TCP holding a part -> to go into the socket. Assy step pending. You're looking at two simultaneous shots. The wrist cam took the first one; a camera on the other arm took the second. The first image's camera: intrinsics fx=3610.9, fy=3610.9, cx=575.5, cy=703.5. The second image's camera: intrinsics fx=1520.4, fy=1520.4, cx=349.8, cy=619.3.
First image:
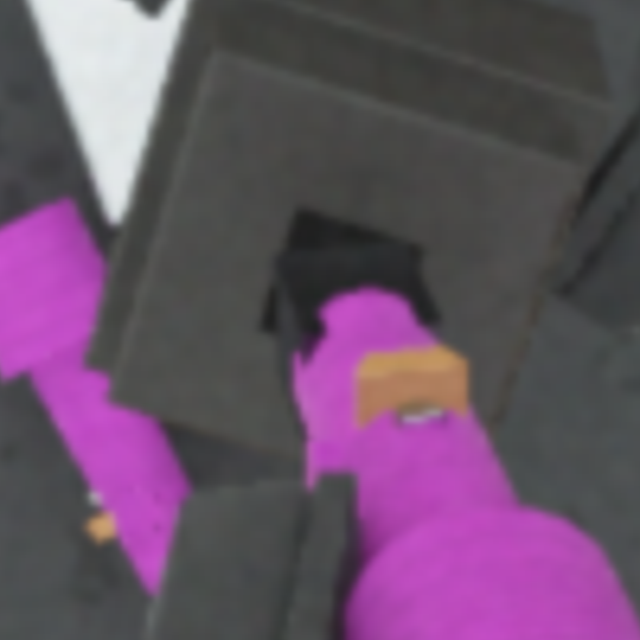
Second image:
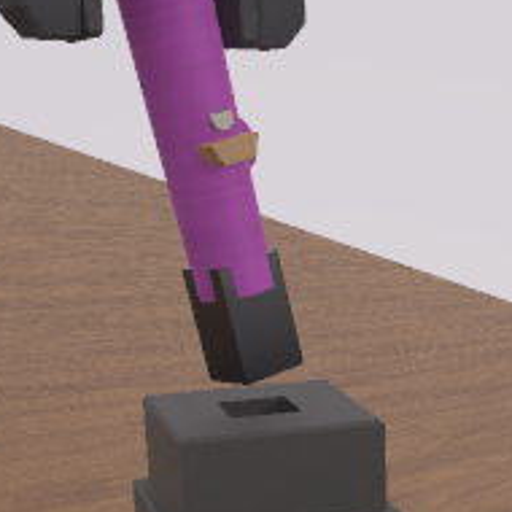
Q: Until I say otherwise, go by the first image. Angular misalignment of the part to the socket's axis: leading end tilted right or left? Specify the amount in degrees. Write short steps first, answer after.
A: Leading end at [341, 307]
30 mm back along its center line: [451, 578]
If it were straight, that would be at [331, 521]
The difference has a component of 122.9 px right
At about 23.97 px/mm, that's 122.9 / 23.97 = 5.1 mm
Its rear end leans asin(5.1 / 30) = 10° that way, so its leading end points left
=> left, 10°
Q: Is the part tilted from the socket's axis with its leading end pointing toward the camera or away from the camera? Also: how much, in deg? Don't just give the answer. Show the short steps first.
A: Leading end at [341, 307]
30 mm back along its center line: [451, 578]
If it were straight, that would be at [331, 521]
The difference has a component of 55.9 px away from the camera
At about 22.38 px/mm, that's 55.9 / 22.38 = 2.5 mm
Its rear end leans asin(2.5 / 30) = 5° that way, so its leading end points toward the camera
=> toward, 5°
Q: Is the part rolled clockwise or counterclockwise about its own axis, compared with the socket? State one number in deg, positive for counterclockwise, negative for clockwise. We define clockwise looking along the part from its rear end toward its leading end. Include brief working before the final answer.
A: Across its leading end, its midline runs from [274, 313] to [407, 300]
Matched to the socket, that would run from [277, 291] to [403, 322]
So it's rolled about 20° counterclockwise
=> 20
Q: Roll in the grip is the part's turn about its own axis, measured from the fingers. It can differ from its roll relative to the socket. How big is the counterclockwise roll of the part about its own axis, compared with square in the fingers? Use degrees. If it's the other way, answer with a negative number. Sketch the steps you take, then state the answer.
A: Across its leading end, its midline runs from [274, 313] to [407, 300]
Square in the fingers, that would run from [274, 314] to [407, 299]
So it's rolled about 1° clockwise
=> -1
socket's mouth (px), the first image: [341, 288]
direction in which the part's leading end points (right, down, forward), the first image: [-0.21, -0.47, 0.86]
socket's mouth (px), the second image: [258, 406]
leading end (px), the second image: [257, 372]
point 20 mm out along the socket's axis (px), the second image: [247, 190]
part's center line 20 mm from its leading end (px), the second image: [204, 158]
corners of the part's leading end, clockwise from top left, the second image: [210, 381], [265, 360], [304, 364], [247, 386]
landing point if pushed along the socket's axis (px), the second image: [258, 406]
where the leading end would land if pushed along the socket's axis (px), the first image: [342, 287]
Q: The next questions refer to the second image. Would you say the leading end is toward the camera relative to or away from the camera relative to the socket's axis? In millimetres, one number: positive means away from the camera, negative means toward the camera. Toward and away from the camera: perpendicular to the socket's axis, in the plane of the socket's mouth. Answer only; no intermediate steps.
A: -0.1
